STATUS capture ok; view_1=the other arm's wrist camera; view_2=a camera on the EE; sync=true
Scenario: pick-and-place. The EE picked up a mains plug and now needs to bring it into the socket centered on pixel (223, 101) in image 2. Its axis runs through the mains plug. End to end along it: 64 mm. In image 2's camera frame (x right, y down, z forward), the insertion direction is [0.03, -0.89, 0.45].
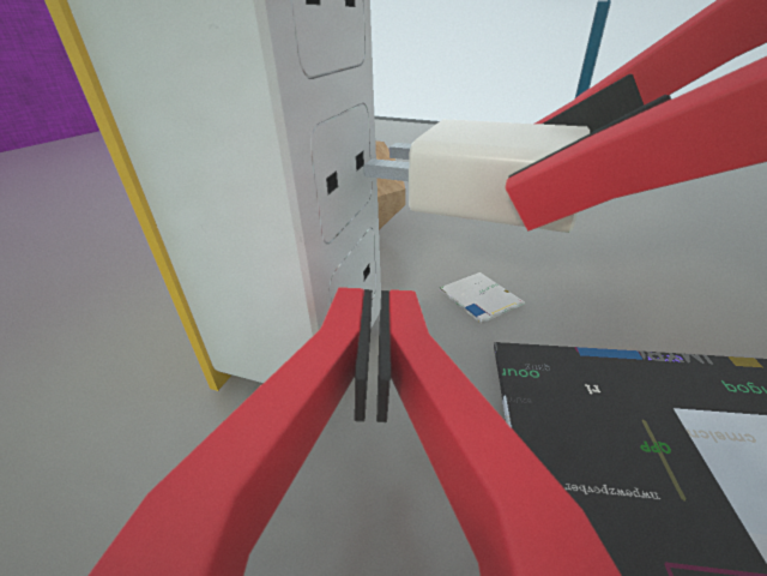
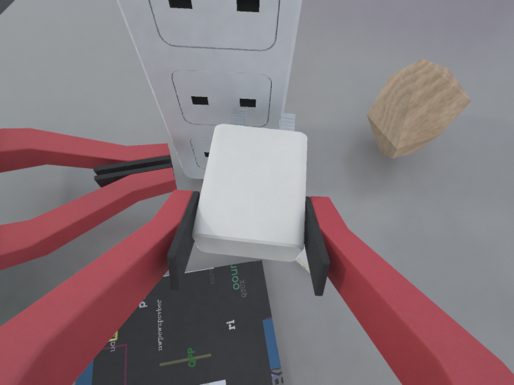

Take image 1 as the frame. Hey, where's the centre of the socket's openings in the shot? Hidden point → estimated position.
[347, 171]
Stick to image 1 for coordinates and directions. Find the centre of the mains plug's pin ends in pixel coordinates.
[380, 158]
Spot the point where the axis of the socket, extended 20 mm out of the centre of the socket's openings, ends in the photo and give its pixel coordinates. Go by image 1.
[408, 176]
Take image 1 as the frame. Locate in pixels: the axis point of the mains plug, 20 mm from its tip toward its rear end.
[435, 163]
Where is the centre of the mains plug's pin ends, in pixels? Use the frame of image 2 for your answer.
[263, 112]
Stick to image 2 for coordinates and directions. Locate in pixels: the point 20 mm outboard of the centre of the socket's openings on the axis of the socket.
[219, 136]
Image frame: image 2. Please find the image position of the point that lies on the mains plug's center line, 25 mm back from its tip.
[258, 158]
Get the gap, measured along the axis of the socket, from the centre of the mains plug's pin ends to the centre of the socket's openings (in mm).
4.6
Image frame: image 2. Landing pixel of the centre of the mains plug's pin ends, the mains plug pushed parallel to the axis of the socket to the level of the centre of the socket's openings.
[264, 105]
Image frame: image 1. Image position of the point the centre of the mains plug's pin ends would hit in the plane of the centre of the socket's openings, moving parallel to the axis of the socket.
[368, 157]
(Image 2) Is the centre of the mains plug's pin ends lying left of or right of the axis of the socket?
right
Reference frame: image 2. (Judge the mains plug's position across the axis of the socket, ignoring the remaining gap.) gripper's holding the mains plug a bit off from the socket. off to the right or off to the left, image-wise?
to the right
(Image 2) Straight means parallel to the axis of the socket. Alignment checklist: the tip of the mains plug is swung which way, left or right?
right
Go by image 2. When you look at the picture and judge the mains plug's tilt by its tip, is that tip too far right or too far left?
The tip is too far right.
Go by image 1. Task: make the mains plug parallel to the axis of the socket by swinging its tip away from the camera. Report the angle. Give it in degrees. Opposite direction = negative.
-4
